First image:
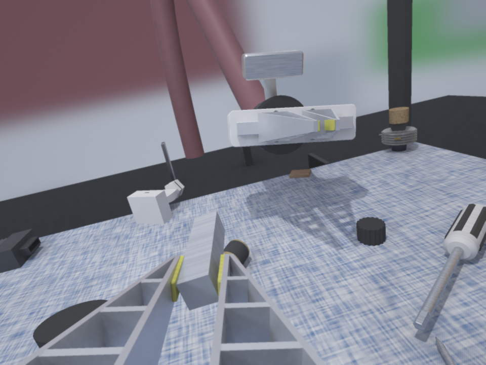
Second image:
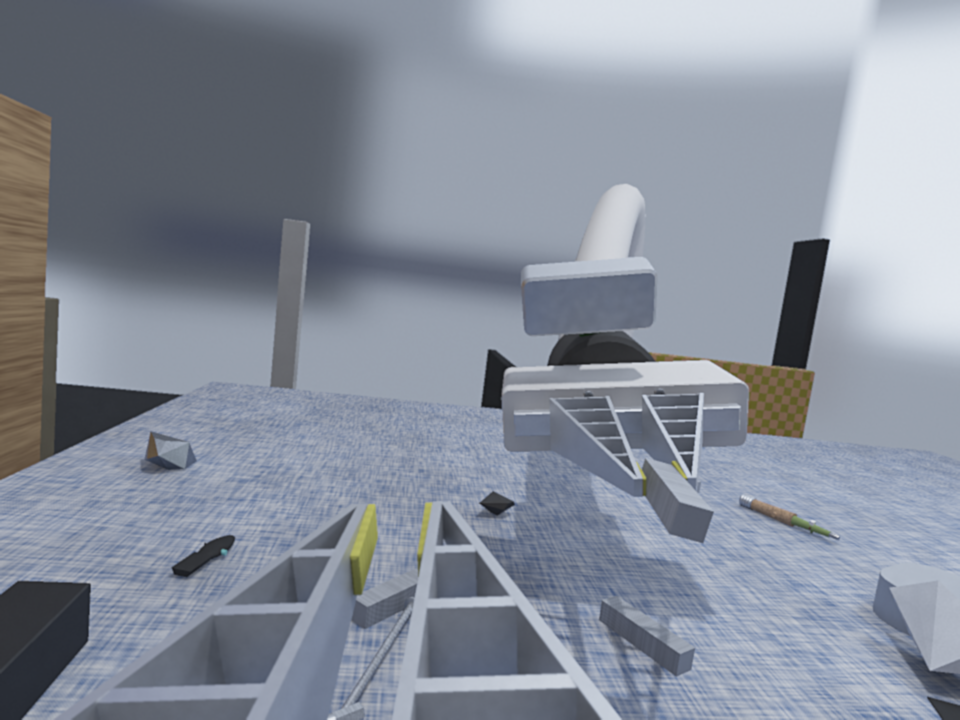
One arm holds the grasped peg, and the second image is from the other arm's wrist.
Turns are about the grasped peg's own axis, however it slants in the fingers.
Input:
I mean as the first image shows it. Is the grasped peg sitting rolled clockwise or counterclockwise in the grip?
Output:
counterclockwise
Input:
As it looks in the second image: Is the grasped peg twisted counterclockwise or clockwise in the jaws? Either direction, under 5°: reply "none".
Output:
clockwise
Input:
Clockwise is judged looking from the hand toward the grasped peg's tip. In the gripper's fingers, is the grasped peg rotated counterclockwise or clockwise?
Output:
counterclockwise
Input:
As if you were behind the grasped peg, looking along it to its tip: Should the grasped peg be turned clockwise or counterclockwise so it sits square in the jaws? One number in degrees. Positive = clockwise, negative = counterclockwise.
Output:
18
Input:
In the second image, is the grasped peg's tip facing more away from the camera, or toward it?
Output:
toward
